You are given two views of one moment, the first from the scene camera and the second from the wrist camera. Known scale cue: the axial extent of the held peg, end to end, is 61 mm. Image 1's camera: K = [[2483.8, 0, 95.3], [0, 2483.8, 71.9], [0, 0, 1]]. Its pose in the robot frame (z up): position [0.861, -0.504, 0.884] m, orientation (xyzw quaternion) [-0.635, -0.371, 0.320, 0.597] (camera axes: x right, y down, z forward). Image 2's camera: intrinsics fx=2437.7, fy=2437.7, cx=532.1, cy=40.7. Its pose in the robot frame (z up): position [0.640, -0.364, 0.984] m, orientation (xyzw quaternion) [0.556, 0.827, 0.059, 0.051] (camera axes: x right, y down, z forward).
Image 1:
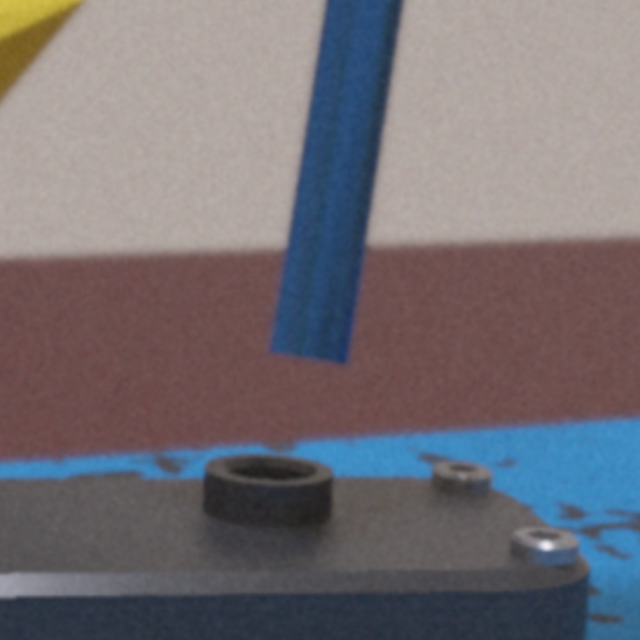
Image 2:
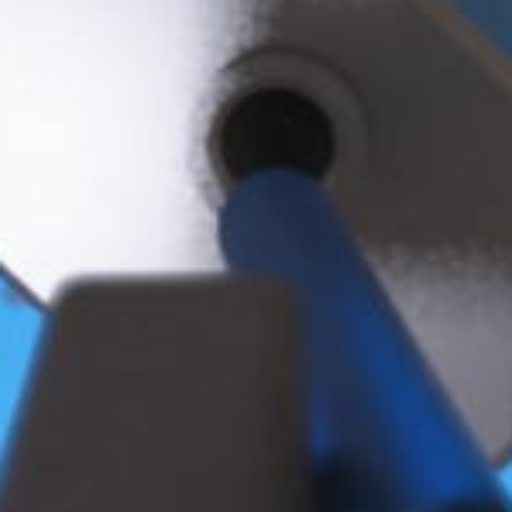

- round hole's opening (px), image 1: (269, 468)
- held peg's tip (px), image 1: (308, 358)
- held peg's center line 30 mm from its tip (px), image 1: (358, 40)
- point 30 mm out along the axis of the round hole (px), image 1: (282, 148)
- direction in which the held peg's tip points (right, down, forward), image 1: [-0.17, 0.98, -0.10]
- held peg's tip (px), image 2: (276, 228)
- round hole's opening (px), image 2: (275, 146)
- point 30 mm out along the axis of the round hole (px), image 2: (206, 259)
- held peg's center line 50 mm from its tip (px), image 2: (406, 498)
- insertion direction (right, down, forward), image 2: [0.02, -0.16, 0.99]
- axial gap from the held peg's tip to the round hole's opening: 10.6 mm
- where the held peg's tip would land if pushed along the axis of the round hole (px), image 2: (296, 190)
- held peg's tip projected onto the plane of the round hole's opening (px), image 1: (303, 471)
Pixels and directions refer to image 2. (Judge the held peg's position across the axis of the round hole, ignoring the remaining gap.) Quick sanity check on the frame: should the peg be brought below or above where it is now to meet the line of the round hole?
Above
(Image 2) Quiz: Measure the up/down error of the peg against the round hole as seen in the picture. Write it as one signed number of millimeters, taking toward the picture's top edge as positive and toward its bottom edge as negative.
-2.9 mm
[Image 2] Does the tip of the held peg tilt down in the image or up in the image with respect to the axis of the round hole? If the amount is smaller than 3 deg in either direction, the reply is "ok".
ok
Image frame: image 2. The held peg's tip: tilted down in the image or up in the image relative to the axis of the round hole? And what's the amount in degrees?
0 deg
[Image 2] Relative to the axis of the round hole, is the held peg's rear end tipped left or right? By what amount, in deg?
right, 13 deg
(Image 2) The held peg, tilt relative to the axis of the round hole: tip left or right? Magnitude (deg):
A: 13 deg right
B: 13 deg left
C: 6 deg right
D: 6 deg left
B
